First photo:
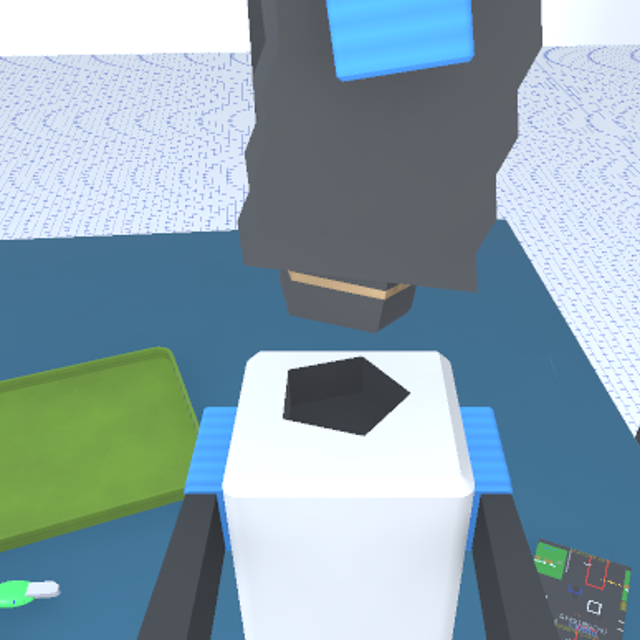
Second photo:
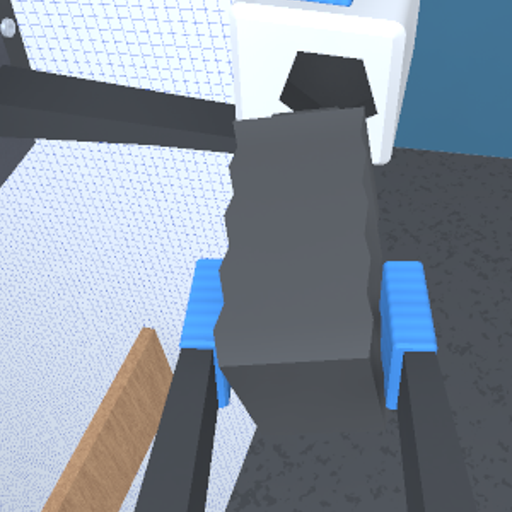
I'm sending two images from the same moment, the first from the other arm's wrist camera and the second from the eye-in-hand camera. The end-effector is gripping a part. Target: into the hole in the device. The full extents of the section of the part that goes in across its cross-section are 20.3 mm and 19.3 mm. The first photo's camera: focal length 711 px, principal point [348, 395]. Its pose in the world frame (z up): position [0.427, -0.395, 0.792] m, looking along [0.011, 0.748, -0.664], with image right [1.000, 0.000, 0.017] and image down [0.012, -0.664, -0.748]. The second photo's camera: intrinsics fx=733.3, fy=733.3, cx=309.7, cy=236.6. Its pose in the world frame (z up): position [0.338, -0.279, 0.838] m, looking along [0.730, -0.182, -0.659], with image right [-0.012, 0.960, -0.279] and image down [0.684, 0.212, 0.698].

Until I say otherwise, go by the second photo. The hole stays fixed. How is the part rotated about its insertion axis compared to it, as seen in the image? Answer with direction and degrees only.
counterclockwise 9 degrees
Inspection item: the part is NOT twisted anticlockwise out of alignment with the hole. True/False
False
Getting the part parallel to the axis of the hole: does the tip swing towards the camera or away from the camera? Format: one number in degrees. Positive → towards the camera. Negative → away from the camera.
-7
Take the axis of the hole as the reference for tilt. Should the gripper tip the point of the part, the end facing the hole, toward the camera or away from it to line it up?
Away from it
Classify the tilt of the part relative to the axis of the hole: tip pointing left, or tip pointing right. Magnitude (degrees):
Left, 13°
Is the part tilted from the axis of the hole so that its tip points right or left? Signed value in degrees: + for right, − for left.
-13
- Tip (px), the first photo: [340, 306]
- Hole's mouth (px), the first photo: [341, 393]
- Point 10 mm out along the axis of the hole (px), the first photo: [341, 340]
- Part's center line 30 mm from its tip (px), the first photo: [379, 85]
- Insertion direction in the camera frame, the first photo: [0.00, 0.80, 0.61]
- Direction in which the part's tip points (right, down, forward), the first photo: [-0.17, 0.89, 0.43]
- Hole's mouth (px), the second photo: [328, 93]
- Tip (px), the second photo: [312, 140]
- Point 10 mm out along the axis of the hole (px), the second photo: [318, 122]
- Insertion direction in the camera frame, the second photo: [0.21, -0.70, 0.68]
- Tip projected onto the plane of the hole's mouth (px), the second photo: [328, 92]
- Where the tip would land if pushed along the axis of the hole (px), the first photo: [341, 393]
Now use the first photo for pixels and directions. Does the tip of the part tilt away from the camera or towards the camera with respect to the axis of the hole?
Towards
